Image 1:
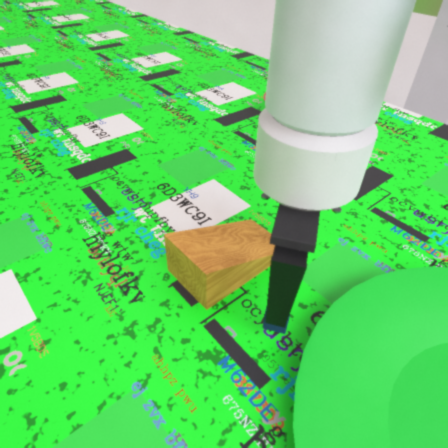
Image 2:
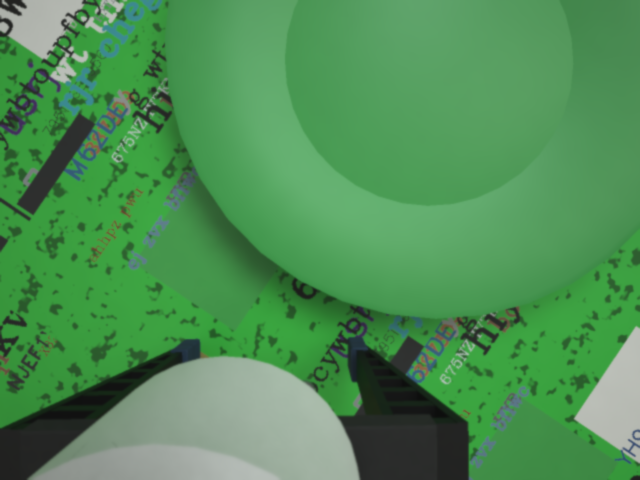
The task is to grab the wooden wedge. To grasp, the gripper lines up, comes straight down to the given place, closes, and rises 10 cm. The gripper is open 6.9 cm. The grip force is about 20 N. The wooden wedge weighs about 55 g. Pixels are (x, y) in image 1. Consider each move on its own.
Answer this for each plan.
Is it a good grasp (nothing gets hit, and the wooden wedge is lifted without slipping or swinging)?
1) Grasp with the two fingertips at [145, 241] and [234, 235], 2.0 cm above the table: No
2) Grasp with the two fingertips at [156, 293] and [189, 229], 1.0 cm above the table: No
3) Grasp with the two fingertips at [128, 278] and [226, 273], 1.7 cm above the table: No
